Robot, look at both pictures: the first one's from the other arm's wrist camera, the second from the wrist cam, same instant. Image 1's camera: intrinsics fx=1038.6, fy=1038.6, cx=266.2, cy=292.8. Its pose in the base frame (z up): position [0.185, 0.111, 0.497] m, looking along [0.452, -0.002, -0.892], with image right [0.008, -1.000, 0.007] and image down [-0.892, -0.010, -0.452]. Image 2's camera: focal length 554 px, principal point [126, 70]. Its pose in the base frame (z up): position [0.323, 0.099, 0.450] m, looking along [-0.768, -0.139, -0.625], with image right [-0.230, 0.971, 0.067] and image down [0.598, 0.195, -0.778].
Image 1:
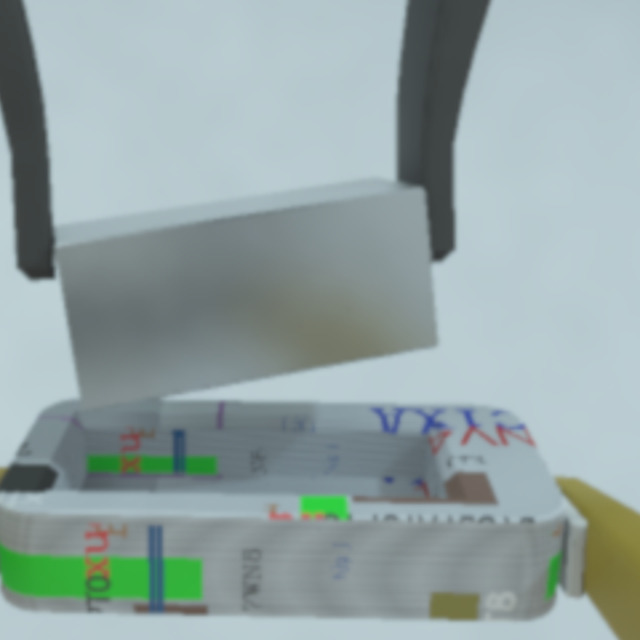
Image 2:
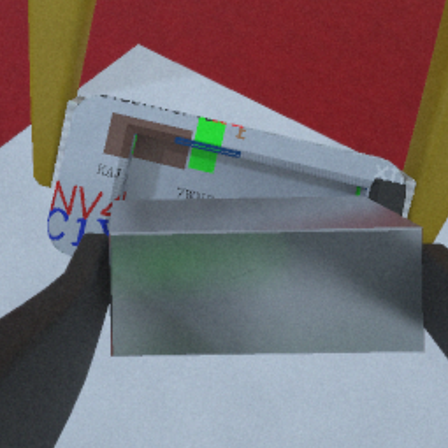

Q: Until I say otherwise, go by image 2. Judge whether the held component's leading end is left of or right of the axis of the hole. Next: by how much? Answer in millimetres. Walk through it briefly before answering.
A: Leading end at [238, 247], hole at [237, 210]
Gap along the axis ≈ 12.5 mm
Pushed straight in, it lands at [234, 236]
Its miss has a component of 3.6 px left
Scale that way ≈ 4.28 px/mm
Offset = 3.6 / 4.28 = 0.8 mm
Answer: Left, 0.8 mm

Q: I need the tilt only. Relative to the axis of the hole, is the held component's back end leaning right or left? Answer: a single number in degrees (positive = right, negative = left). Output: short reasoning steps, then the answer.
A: Leading end at [238, 247]
20 mm back along its center line: [260, 283]
If it were straight, that would be at [247, 271]
The difference has a component of 13.2 px right
At about 5.7 px/mm, that's 13.2 / 5.7 = 2.3 mm
Its back end leans asin(2.3 / 20) = 7° that way, so its leading end points left
Answer: 7

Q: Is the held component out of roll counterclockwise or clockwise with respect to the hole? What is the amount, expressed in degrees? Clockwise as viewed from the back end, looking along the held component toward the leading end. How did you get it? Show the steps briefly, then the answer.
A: Across its leading end, its midline runs from [113, 249] to [364, 245]
Matched to the hole, that would run from [116, 219] to [360, 275]
So it's rolled about 14° counterclockwise
Answer: Counterclockwise, 14 degrees

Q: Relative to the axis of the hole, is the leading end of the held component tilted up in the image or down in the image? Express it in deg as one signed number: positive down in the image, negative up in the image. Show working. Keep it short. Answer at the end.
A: Leading end at [238, 247]
20 mm back along its center line: [260, 283]
If it were straight, that would be at [247, 271]
The difference has a component of 11.7 px down in the image
At about 5.77 px/mm, that's 11.7 / 5.77 = 2.0 mm
Its back end leans asin(2.0 / 20) = 6° that way, so its leading end points up in the image
Answer: -6

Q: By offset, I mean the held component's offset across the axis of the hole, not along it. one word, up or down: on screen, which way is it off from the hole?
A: down
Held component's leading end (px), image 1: [252, 361]
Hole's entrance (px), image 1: [253, 451]
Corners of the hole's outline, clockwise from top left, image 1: [84, 416], [428, 422], [450, 491], [52, 484]
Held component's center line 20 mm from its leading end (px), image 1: [235, 235]
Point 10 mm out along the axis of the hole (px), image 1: [254, 390]
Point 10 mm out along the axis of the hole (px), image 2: [241, 217]
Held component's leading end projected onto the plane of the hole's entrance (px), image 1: [251, 434]
